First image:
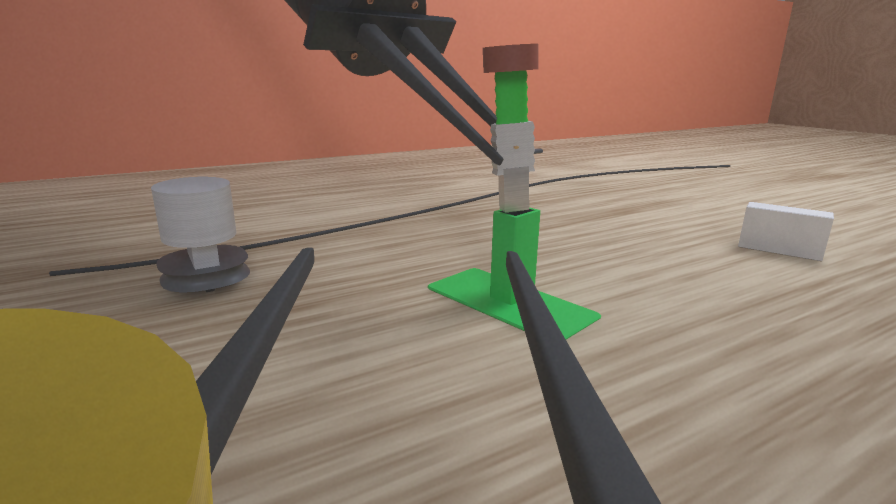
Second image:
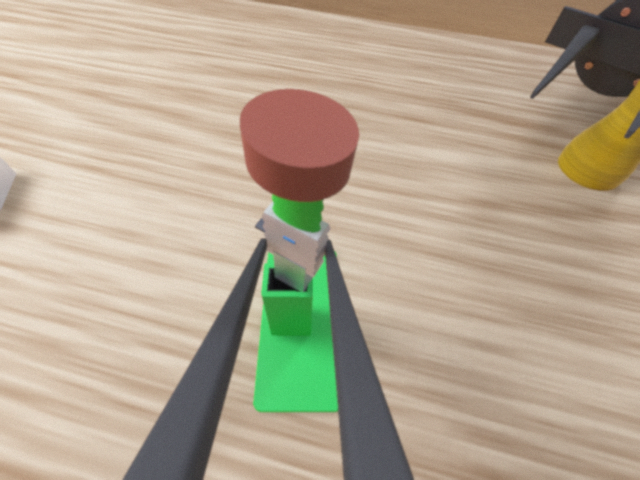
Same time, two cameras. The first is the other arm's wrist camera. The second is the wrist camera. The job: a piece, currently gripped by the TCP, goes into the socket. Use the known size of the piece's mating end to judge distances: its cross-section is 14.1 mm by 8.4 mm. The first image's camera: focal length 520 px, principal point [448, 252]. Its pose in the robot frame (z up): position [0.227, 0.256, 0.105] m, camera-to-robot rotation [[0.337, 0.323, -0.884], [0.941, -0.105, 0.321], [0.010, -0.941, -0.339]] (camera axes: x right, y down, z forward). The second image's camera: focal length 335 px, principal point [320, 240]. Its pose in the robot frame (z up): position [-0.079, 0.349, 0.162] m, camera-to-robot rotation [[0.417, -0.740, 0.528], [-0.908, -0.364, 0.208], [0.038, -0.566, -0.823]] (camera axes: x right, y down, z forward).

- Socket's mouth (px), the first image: [517, 210]
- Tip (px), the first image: [514, 209]
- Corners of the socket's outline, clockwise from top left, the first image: [500, 211], [518, 206], [533, 210], [515, 215]
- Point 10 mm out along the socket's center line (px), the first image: [518, 193]
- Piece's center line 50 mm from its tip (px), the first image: [511, 115]
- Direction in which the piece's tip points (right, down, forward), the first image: [0.06, 0.94, 0.33]
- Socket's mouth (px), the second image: [287, 279]
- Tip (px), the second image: [294, 277]
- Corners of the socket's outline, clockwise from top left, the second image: [270, 268], [306, 269], [305, 290], [268, 289]
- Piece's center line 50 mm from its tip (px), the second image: [296, 210]
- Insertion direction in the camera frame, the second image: [-0.04, 0.57, 0.82]
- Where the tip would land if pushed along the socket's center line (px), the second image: [294, 279]
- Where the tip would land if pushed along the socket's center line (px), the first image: [514, 211]
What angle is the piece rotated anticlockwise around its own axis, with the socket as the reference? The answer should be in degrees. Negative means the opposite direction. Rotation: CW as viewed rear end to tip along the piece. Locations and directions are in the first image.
-30
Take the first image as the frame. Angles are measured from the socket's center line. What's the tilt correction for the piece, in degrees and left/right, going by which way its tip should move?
4° left
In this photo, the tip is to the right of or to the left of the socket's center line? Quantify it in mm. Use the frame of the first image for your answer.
Left, 1.6 mm
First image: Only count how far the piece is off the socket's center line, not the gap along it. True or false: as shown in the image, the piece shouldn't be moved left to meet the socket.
True
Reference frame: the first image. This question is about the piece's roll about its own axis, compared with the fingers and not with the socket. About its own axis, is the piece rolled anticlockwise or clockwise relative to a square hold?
Clockwise
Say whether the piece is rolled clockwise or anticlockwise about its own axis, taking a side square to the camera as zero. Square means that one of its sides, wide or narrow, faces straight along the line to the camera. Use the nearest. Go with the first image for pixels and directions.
Anticlockwise
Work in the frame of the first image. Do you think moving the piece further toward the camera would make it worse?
Yes
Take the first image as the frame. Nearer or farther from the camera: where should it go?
farther
